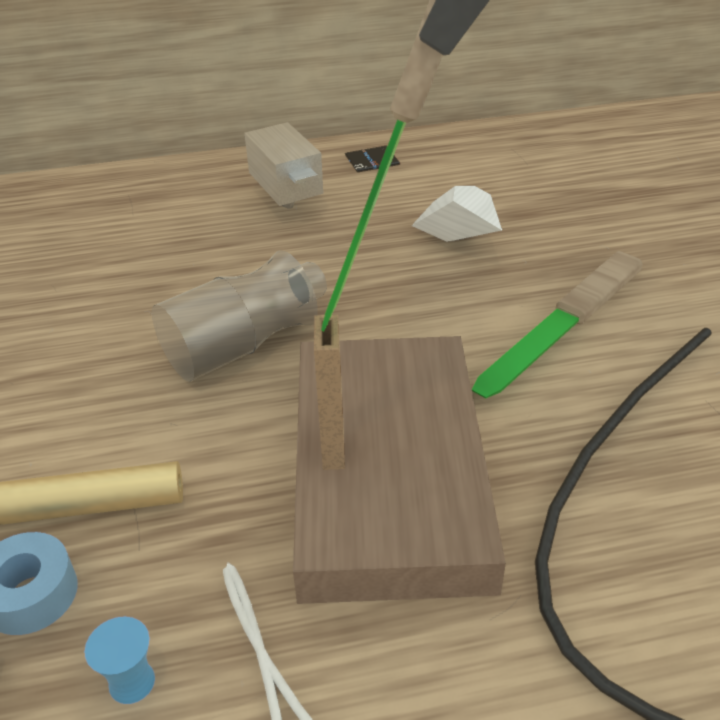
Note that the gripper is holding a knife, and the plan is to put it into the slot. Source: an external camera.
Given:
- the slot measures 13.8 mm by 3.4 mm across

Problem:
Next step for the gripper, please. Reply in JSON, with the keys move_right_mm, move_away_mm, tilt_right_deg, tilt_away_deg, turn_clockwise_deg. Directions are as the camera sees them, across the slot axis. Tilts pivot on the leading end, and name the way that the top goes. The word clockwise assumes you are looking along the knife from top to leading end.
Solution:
{"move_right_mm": 0.5, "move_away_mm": 0.0, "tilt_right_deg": -21, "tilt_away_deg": -9, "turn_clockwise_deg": -14}
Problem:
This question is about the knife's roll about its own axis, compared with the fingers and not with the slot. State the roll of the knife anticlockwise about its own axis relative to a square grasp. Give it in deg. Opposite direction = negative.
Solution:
-1.3
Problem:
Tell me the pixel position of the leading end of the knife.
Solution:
[324, 326]
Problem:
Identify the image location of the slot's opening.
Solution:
[326, 331]
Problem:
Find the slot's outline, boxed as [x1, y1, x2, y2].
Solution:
[321, 318, 331, 344]
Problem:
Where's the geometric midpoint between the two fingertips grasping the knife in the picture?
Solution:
[438, 34]
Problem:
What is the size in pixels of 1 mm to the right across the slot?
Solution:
3.0
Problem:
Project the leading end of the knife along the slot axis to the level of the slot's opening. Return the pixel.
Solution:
[325, 331]
